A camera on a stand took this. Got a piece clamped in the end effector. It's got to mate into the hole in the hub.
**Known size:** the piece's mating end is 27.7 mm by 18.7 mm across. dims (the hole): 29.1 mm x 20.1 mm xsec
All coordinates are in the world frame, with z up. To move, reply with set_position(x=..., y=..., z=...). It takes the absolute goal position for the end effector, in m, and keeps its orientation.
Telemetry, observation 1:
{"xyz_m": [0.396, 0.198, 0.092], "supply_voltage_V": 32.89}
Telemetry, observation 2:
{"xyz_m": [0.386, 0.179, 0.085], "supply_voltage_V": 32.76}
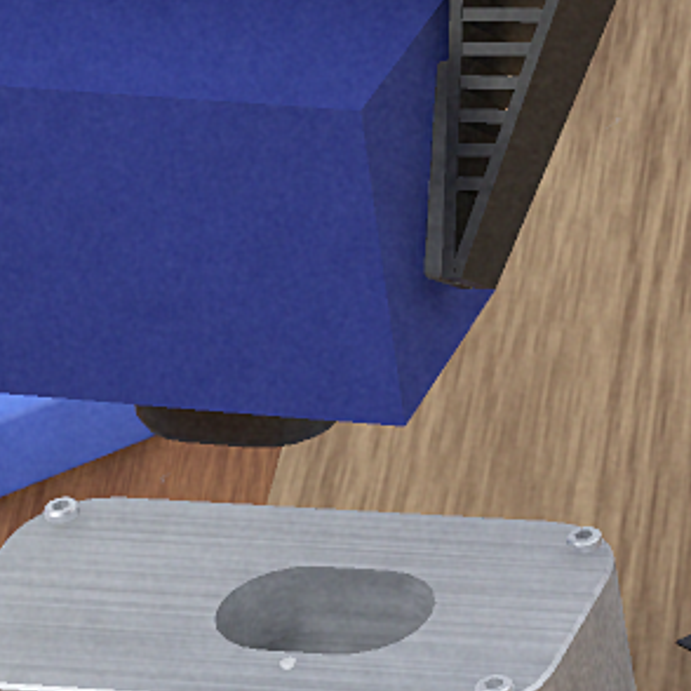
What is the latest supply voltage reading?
32.76 V
